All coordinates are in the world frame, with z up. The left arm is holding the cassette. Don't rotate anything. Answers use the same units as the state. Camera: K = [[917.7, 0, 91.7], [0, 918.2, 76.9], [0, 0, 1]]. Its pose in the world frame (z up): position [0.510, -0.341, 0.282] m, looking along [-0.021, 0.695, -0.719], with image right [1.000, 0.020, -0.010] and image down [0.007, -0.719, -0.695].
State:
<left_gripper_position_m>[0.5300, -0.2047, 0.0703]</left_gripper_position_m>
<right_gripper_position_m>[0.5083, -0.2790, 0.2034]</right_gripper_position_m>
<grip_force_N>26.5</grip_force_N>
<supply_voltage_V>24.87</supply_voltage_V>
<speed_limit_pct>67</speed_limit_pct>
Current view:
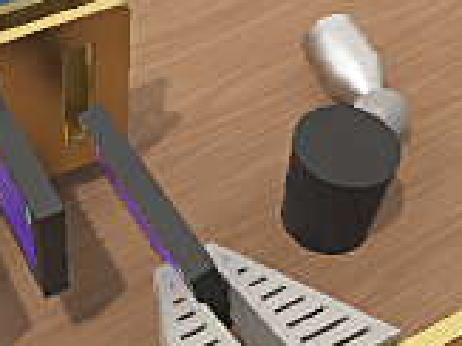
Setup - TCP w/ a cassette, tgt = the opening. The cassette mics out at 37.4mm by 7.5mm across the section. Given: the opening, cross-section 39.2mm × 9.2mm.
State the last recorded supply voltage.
24.87 V
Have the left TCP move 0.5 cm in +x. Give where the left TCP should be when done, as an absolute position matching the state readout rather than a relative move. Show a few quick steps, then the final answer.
Now at [0.5300, -0.2047, 0.0703]
Move by [0.0050, 0.0000, 0.0000]
x: 0.5300 + 0.0050 = 0.5350
y: -0.2047 + 0.0000 = -0.2047
z: 0.0703 + 0.0000 = 0.0703
So: [0.5350, -0.2047, 0.0703]
